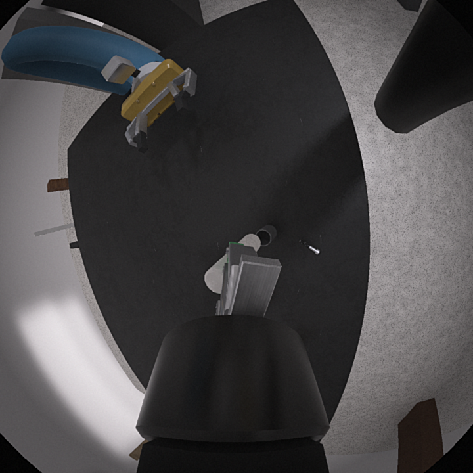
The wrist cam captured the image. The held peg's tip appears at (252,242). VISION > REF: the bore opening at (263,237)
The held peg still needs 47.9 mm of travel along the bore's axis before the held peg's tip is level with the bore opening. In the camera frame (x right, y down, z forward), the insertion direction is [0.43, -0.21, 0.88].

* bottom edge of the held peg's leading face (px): (252,249)
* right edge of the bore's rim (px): (270,238)
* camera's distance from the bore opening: 28.1 cm
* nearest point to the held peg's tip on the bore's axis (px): (251,247)
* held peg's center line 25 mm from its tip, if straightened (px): (244,248)
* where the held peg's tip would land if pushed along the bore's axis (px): (263,233)
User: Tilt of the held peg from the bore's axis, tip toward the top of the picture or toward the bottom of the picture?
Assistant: up
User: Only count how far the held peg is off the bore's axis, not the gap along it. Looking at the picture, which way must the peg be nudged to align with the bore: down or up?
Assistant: Down
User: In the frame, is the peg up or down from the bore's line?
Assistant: It's up from the line in the frame.
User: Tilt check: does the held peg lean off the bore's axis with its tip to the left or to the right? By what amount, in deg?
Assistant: 5 deg left
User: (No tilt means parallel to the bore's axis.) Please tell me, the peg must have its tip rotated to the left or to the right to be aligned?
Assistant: To the right.
